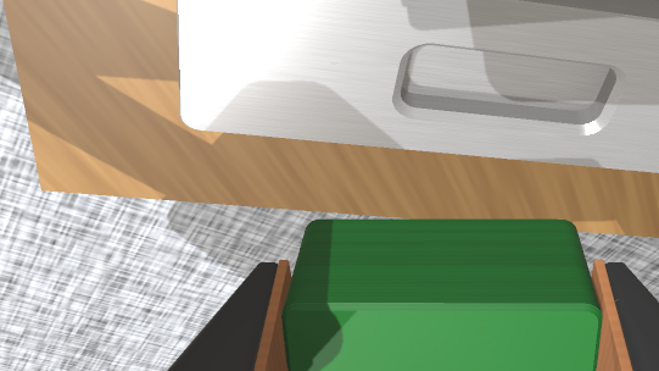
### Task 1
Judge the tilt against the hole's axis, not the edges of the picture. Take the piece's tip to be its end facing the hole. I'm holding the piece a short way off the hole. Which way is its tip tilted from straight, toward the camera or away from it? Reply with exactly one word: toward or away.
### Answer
away

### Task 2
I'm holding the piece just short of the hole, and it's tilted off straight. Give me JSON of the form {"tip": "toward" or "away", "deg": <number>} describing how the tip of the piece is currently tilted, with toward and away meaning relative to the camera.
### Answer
{"tip": "away", "deg": 15}

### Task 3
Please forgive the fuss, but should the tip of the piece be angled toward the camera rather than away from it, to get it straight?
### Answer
Yes

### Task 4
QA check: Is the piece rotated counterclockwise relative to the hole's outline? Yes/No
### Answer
Yes

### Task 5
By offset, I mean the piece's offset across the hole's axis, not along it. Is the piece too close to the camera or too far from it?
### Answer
Too close

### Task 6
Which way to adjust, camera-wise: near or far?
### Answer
Far.

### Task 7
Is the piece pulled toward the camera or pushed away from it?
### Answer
pulled

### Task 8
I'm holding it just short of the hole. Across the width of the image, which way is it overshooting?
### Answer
To the left.

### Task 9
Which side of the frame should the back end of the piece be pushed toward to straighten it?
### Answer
Right

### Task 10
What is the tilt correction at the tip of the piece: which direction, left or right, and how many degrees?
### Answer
Left, 2°

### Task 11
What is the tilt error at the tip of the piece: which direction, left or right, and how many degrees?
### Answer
Right, 2°
